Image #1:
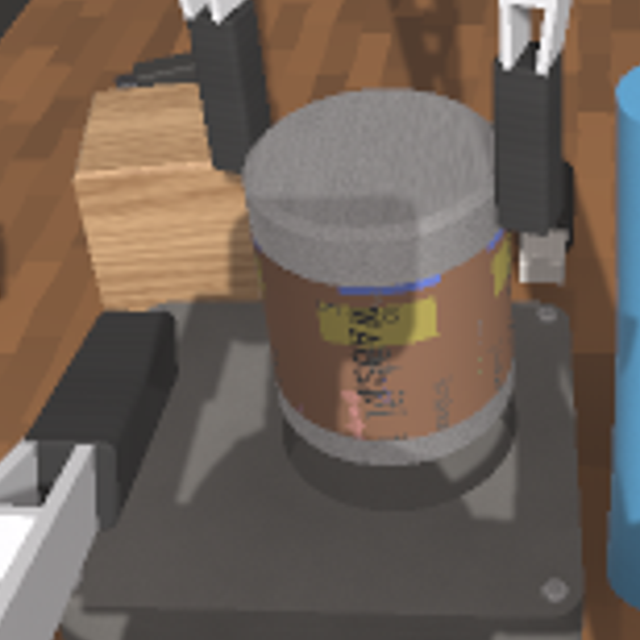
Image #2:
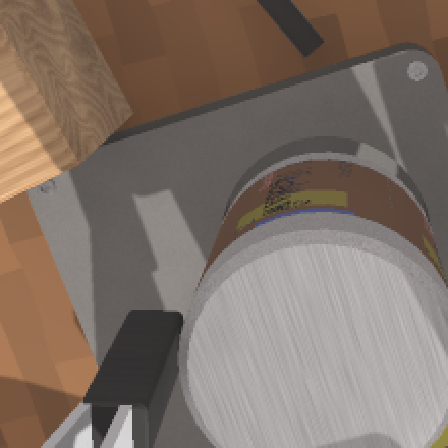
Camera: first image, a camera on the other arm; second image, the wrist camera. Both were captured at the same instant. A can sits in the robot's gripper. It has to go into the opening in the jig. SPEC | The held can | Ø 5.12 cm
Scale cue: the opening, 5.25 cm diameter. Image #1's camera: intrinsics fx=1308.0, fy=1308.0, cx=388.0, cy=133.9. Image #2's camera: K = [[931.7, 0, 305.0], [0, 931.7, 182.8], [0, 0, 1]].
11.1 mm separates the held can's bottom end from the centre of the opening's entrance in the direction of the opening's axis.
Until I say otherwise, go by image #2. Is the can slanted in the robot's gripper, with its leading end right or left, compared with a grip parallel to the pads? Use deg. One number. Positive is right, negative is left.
0
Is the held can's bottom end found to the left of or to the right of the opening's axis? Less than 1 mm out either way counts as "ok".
ok
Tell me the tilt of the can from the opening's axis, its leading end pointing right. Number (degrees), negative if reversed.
0
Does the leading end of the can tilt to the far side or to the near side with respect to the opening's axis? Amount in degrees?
0°
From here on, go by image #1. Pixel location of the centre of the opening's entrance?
x=399, y=418
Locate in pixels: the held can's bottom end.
x=395, y=382
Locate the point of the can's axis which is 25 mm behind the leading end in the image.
x=387, y=294
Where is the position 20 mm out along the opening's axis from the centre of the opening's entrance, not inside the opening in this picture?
x=393, y=351
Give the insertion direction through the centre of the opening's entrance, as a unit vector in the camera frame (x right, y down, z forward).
[0.07, 0.83, 0.55]
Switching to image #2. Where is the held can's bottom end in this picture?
x=325, y=254
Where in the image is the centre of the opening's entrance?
x=325, y=238
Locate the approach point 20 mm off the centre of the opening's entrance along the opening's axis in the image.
x=325, y=266
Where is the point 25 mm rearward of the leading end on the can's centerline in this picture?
x=324, y=293
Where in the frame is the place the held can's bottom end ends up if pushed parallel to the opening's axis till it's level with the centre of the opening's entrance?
x=326, y=239
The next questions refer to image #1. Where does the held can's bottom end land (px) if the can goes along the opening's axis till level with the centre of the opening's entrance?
x=399, y=418
